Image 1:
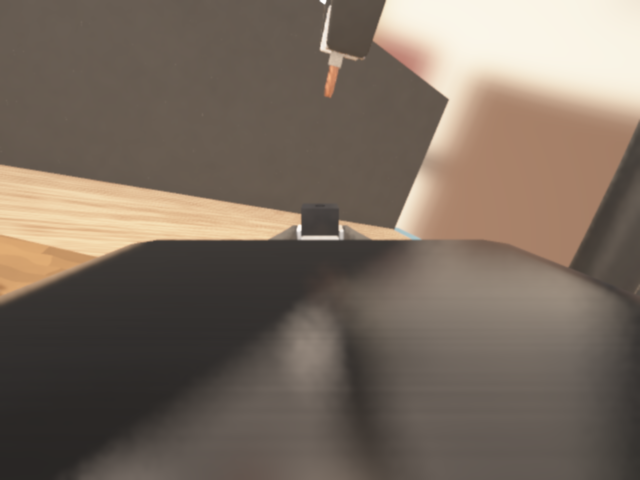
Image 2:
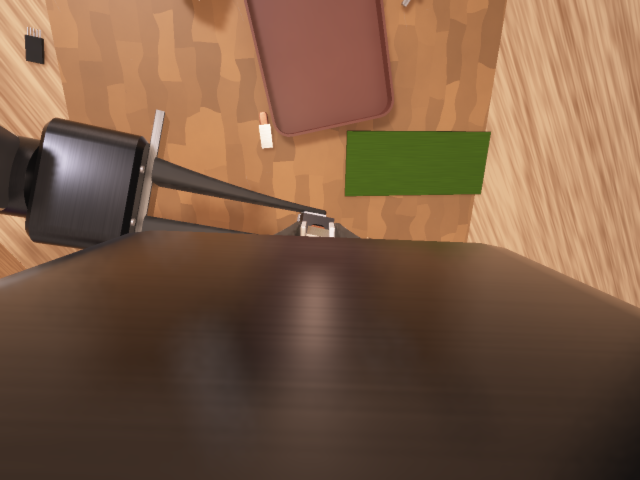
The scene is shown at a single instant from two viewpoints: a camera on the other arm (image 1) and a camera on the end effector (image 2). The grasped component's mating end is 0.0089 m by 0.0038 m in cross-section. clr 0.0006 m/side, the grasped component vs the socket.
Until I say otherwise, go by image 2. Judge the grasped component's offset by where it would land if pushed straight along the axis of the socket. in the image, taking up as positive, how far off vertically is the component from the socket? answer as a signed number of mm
-1.5 mm

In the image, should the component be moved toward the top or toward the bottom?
Top

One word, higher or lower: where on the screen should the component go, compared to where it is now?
higher

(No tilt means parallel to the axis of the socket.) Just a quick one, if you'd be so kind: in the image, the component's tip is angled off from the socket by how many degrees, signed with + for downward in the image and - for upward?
-11°

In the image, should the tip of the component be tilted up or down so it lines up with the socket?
down

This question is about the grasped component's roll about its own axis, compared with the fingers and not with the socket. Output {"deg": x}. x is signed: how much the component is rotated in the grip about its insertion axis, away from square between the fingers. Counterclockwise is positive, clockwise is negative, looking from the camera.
{"deg": -10}

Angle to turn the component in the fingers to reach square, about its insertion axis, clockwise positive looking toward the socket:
-10°

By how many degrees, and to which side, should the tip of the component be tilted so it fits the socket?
14° to the left

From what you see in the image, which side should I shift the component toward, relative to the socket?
The right
